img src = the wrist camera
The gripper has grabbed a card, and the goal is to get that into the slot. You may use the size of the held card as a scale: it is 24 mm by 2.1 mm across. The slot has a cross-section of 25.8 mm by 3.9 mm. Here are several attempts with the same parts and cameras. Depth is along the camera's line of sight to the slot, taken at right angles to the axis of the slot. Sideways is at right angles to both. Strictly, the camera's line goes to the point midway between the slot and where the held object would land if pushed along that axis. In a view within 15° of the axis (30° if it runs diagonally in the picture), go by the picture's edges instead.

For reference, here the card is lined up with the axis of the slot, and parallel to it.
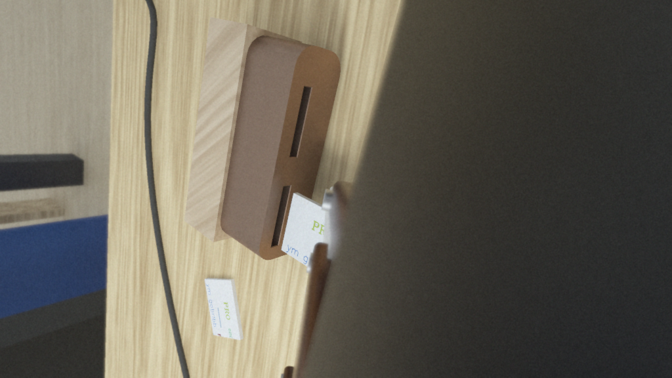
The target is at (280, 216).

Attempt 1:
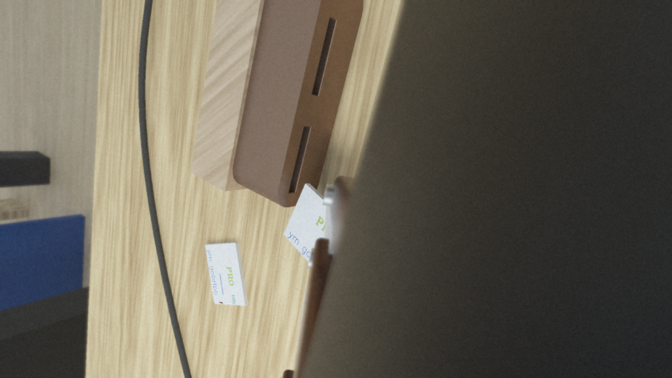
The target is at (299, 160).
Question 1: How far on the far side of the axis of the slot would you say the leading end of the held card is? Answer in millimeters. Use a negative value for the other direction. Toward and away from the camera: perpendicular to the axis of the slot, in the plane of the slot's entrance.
7.2
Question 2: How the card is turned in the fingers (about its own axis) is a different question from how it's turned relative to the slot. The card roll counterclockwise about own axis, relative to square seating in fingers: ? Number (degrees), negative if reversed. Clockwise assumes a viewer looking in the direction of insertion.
-1
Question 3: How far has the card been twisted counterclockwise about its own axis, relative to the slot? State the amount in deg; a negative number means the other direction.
2
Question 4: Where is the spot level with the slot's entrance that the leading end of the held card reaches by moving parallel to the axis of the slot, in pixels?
(290, 206)

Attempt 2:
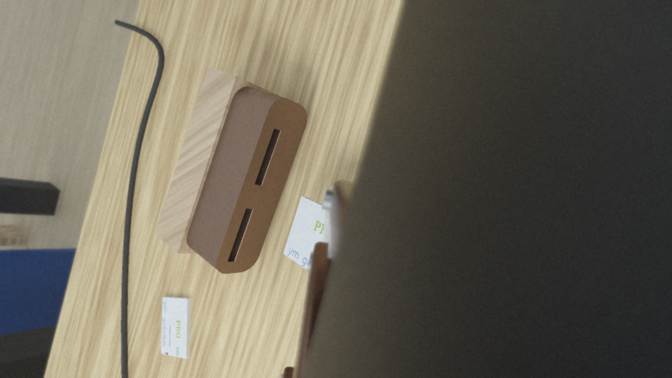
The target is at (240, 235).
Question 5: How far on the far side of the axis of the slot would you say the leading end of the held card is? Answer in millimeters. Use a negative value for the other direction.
-9.5
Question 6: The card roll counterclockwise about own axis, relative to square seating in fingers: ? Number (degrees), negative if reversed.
-11
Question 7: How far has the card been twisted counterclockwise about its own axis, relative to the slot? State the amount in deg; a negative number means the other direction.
0
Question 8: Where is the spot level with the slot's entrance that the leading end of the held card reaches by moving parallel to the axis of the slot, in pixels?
(248, 197)

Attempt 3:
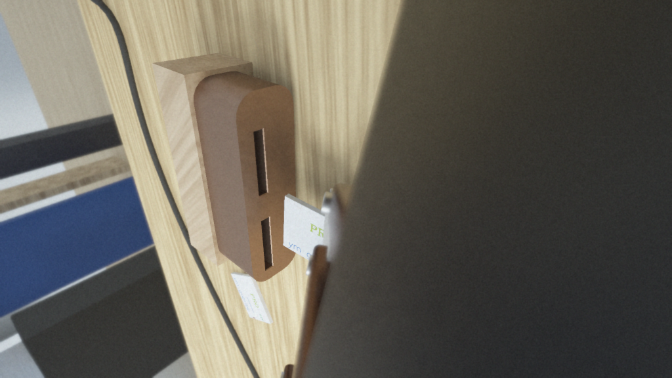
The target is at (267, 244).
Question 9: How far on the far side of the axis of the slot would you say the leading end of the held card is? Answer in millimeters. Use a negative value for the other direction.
-11.9
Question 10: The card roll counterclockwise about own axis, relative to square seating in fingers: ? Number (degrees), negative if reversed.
19
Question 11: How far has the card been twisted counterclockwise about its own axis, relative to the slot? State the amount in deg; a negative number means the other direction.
1
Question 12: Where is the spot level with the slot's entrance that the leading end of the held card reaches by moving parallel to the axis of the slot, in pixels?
(268, 209)

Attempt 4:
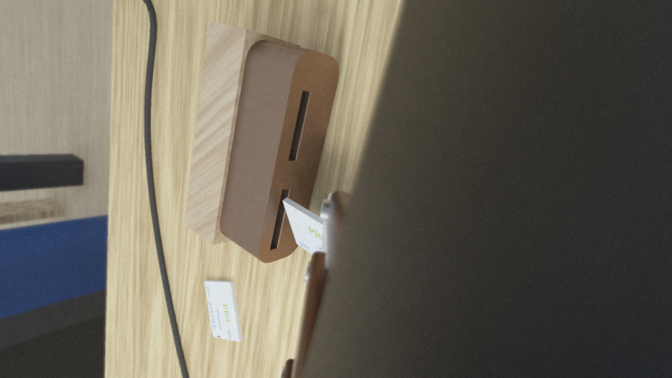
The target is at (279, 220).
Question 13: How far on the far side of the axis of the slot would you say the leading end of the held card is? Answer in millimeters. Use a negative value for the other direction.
1.0
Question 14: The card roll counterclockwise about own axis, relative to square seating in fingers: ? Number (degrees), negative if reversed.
32
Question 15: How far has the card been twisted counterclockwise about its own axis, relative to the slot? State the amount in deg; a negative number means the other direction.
32
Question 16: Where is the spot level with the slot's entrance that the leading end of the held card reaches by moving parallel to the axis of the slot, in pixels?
(283, 216)

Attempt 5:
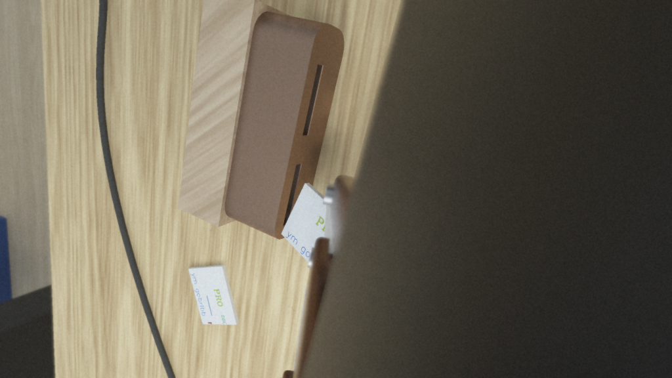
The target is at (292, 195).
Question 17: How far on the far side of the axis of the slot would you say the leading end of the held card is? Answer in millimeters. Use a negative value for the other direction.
-3.3
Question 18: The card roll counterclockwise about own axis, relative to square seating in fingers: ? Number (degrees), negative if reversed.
-2
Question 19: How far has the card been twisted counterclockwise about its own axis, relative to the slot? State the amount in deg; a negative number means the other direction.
0
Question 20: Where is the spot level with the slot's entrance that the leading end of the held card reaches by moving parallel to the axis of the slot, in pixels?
(284, 204)

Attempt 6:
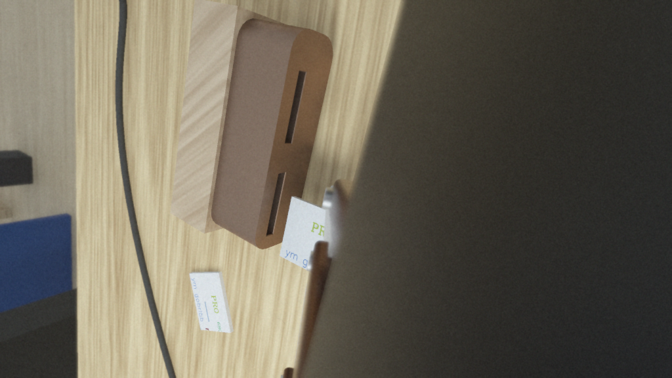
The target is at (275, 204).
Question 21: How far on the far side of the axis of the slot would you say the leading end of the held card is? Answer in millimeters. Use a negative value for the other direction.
3.8
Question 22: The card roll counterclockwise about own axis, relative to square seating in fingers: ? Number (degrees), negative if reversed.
-5
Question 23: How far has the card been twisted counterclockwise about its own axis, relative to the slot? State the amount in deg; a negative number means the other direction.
-5
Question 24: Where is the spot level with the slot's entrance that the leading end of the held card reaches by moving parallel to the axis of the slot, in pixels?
(274, 219)

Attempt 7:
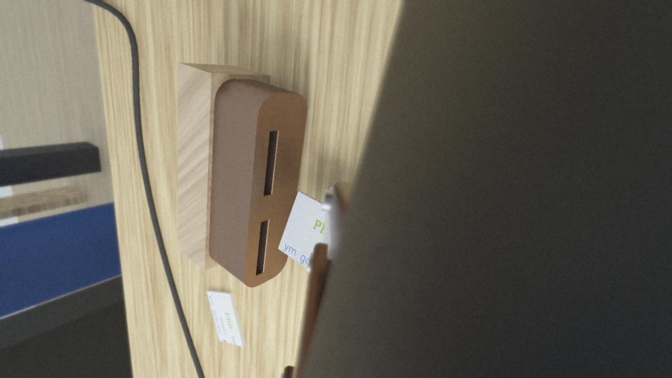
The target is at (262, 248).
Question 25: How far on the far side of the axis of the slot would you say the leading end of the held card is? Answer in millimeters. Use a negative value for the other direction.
-10.3
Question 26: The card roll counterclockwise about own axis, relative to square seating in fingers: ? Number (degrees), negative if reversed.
-9
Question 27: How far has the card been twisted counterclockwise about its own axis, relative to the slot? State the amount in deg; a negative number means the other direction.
-16
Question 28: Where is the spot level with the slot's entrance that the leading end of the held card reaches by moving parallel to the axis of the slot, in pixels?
(269, 208)
